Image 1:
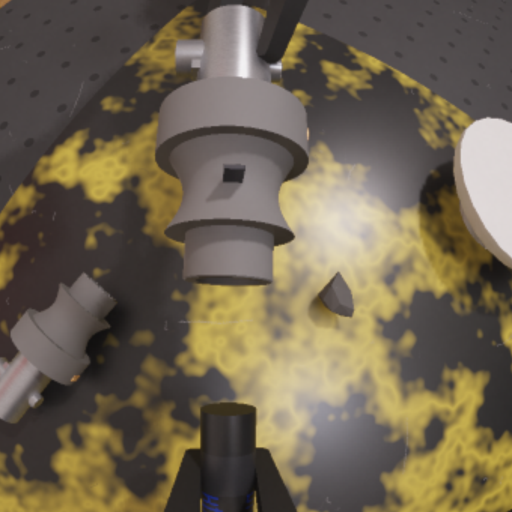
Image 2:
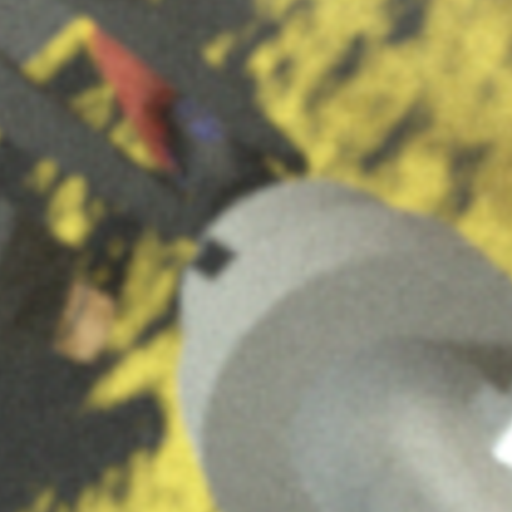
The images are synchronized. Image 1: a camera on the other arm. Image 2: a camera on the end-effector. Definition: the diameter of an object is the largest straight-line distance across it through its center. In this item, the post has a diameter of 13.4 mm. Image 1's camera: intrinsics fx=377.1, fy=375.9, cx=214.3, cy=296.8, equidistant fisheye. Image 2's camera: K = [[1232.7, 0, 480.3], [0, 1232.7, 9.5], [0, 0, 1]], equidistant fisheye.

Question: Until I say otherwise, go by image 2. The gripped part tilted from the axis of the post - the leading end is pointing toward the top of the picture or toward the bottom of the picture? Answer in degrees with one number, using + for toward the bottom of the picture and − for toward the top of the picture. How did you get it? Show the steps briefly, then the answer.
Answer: Leading end at (285, 266)
50 mm back along its center line: (422, 474)
If it were straight, that would be at (431, 455)
The difference has a component of 17.7 px toward the bottom of the picture
At about 9.53 px/mm, that's 17.7 / 9.53 = 1.9 mm
Its back end leans asin(1.9 / 50) = 2° that way, so its leading end points toward the top of the picture
Final answer: -2

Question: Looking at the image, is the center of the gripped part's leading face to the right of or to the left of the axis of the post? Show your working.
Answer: Leading end at (285, 266), post at (254, 213)
Gap along the axis ≈ 29.9 mm
Pushed straight on, it lands at (234, 197)
Its miss has a component of 19.4 px to the left
Scale that way ≈ 6.64 px/mm
Offset = 19.4 / 6.64 = 2.9 mm
Final answer: Left

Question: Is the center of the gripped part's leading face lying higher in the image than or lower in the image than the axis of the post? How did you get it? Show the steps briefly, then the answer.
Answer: Leading end at (285, 266), post at (254, 213)
Gap along the axis ≈ 29.9 mm
Pushed straight on, it lands at (234, 197)
Its miss has a component of 18.7 px toward the top of the picture
Scale that way ≈ 6.45 px/mm
Offset = 18.7 / 6.45 = 2.9 mm
Final answer: Higher
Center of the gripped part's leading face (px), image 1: (227, 281)
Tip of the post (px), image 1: (228, 408)
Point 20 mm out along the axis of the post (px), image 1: (228, 325)
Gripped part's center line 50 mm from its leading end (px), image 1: (233, 92)
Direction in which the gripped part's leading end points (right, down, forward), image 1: [-0.04, 1.00, -0.07]
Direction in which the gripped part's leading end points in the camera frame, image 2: [-0.38, -0.19, 0.91]
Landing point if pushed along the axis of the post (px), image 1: (227, 412)
